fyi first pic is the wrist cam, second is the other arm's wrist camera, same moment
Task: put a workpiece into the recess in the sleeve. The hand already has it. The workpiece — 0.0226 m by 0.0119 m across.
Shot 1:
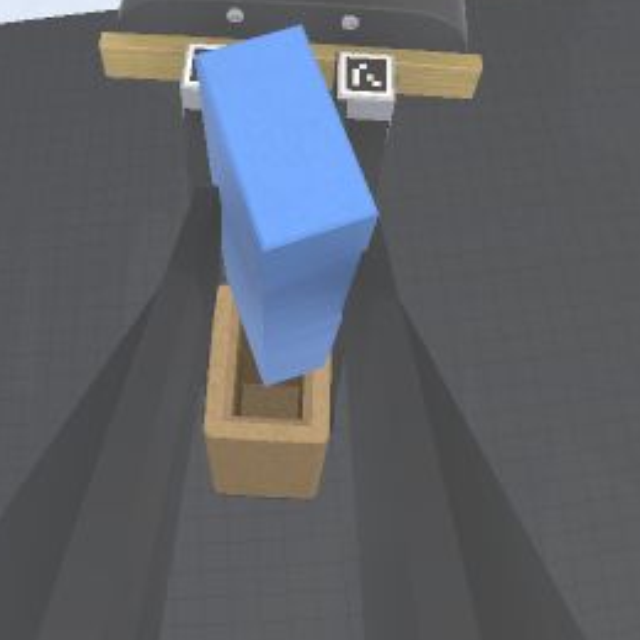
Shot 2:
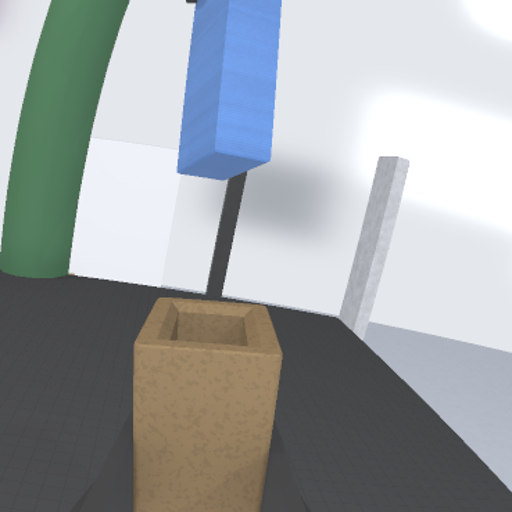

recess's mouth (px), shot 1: [270, 360]
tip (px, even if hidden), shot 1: [274, 321]
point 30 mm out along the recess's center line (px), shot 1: [271, 300]
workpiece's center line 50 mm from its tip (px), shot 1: [278, 241]
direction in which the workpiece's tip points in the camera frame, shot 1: [-0.07, 0.41, 0.91]
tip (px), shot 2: [220, 168]
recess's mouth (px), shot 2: [210, 321]
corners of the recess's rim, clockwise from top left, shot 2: [179, 303], [244, 308], [250, 343], [168, 336]
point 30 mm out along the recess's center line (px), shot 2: [222, 179]
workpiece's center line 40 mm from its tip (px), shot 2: [234, 11]
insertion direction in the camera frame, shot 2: [-0.09, 0.92, 0.39]
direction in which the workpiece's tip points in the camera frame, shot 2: [-0.08, 0.98, 0.17]
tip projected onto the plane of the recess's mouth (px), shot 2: [207, 313]
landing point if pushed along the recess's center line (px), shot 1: [272, 384]

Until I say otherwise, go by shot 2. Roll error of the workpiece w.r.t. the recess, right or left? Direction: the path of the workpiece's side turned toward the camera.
right

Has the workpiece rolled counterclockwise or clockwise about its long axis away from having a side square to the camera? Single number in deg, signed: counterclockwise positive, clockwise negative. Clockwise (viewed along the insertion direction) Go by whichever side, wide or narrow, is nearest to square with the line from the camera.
+22

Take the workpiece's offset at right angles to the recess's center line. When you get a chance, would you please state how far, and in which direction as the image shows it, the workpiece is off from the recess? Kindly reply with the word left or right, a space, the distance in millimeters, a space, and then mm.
left 1 mm

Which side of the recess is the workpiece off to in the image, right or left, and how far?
Left, 1 mm

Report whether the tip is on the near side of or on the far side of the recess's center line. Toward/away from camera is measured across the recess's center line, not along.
far side

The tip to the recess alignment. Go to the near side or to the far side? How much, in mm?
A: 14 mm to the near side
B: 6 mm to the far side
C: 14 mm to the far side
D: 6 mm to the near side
D

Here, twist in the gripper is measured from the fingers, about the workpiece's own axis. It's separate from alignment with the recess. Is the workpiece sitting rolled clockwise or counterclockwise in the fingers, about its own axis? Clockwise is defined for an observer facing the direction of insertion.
counterclockwise

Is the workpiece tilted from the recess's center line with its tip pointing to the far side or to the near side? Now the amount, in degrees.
near side, 13°

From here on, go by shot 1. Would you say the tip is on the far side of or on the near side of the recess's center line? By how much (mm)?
near side, 6 mm
